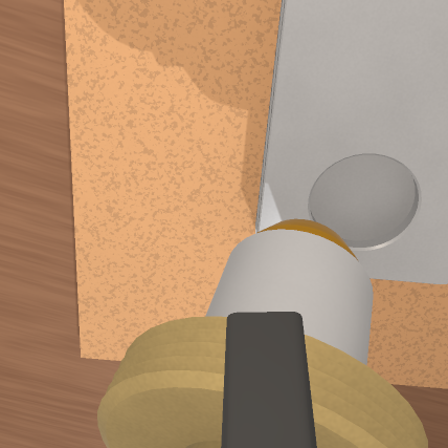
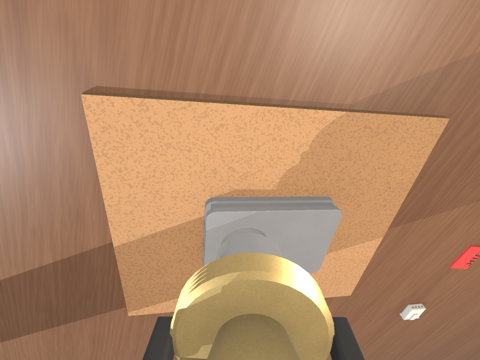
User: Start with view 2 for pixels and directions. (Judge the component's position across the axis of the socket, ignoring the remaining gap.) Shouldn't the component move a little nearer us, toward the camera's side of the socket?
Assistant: No
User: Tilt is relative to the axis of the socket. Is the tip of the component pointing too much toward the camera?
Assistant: No
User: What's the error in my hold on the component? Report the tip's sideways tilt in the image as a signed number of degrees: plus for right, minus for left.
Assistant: 7°
